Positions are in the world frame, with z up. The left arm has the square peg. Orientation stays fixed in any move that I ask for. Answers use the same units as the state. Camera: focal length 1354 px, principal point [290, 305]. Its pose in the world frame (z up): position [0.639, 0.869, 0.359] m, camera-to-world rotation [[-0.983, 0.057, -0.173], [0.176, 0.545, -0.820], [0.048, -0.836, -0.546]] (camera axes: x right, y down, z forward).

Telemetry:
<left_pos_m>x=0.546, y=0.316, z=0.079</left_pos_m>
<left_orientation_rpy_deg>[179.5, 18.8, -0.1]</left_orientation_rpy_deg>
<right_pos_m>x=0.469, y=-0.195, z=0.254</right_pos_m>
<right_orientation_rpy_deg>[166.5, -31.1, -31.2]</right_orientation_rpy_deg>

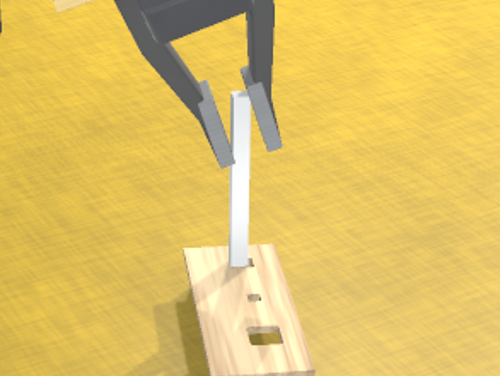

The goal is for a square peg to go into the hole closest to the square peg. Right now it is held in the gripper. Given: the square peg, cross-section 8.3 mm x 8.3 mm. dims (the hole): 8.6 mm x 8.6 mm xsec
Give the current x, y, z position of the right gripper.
x=0.469, y=-0.195, z=0.254
